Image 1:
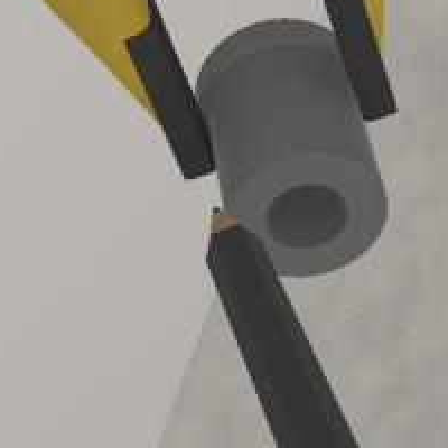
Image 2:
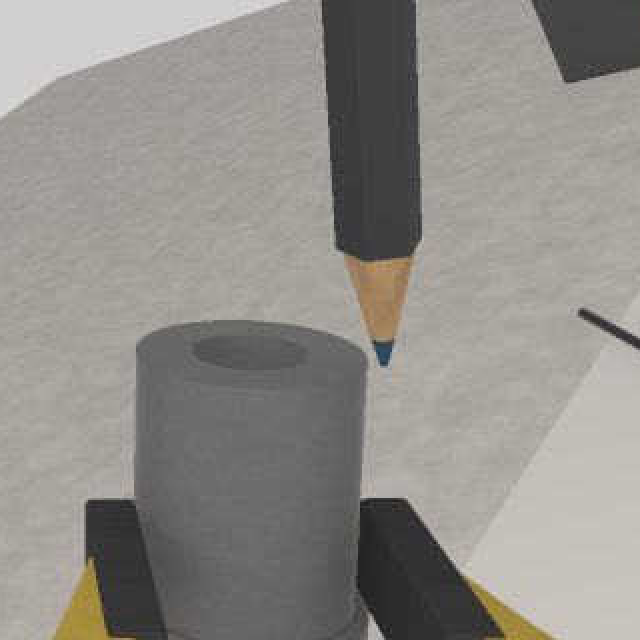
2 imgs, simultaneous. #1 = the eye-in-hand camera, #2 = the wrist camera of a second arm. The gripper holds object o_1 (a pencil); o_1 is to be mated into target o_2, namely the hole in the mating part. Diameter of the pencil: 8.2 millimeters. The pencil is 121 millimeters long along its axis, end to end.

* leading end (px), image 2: (384, 364)
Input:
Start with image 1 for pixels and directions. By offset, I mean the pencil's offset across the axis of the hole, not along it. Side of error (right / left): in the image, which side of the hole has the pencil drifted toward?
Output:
Left
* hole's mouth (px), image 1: (306, 217)
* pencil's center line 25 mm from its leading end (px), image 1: (248, 286)
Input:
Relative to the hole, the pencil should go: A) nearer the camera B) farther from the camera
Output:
B
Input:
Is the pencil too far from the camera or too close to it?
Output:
Too close to the camera, by 5.9 mm.
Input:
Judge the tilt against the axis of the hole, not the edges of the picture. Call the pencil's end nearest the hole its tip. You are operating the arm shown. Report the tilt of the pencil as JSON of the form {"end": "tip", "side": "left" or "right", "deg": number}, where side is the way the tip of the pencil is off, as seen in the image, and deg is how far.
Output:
{"end": "tip", "side": "left", "deg": 7}
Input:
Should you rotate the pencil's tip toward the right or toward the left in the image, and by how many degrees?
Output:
Toward the right, 7°
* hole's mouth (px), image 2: (250, 351)
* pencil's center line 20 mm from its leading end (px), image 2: (376, 183)
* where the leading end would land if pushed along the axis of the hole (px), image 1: (215, 204)
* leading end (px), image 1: (215, 209)
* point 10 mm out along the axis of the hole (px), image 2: (253, 260)
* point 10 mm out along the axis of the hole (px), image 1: (317, 261)
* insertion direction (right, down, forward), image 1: [-0.01, -0.65, 0.76]
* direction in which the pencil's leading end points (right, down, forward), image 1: [-0.06, -0.43, 0.90]
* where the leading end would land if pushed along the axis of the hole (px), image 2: (383, 374)
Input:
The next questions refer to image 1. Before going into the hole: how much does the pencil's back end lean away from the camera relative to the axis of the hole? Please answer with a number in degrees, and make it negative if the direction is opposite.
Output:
-14
